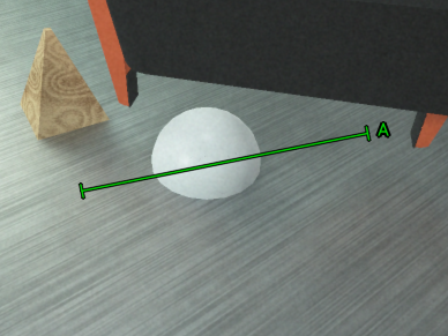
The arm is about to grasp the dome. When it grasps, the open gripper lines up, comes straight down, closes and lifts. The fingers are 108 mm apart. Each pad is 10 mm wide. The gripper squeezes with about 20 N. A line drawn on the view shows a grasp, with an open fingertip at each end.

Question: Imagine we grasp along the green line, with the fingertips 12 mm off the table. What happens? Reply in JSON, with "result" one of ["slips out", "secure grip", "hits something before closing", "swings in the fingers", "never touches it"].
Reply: {"result": "slips out"}
